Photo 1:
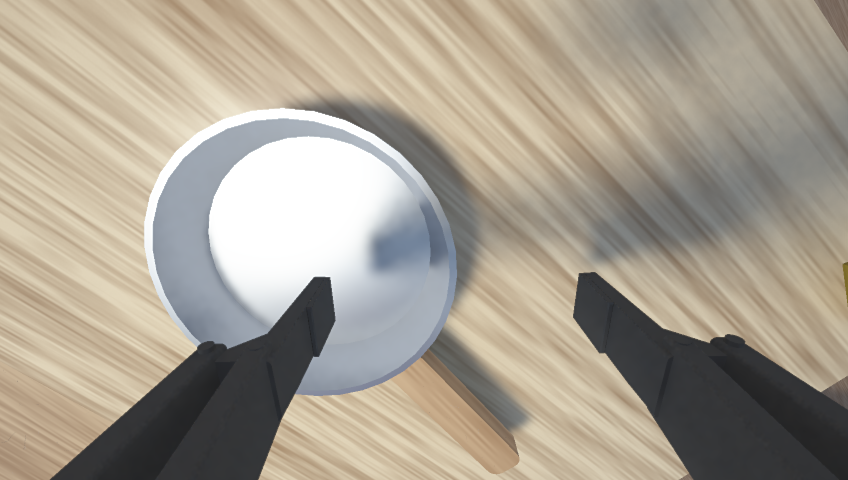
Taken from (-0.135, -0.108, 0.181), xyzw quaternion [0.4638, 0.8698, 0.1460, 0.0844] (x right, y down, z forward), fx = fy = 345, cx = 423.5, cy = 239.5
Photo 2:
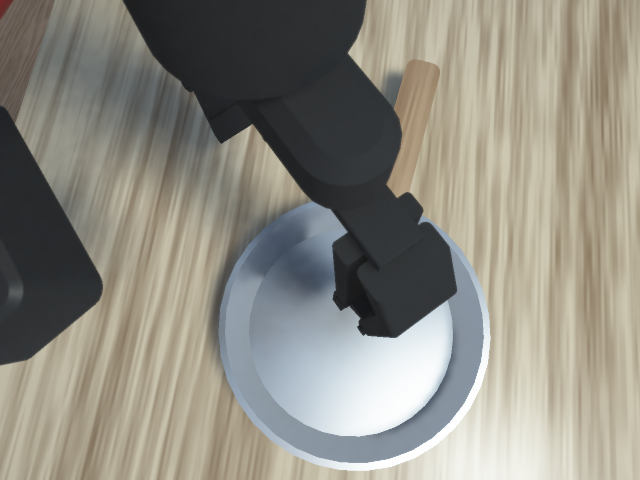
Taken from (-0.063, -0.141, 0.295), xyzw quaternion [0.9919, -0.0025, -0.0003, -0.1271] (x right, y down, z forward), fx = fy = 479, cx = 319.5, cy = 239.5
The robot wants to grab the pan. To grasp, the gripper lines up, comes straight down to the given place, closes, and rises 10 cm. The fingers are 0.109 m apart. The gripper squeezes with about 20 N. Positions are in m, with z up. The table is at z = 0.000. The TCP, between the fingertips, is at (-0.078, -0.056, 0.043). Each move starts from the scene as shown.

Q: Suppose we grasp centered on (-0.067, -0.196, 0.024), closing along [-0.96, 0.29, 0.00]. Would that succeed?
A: No.

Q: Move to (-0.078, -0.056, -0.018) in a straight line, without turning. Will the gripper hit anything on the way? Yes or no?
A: Yes

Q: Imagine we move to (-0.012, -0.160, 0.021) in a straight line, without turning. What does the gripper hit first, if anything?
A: The pan
